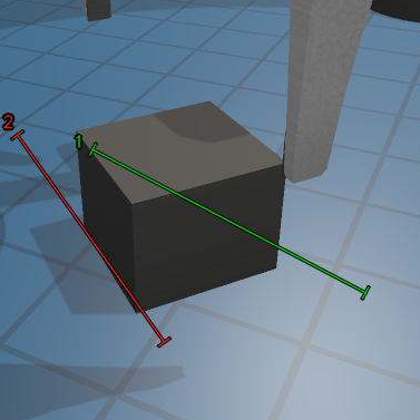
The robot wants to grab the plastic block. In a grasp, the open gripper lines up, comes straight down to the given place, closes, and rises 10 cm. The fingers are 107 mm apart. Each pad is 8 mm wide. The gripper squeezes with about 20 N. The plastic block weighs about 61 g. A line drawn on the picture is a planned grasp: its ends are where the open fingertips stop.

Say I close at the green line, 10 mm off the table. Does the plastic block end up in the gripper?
Yes
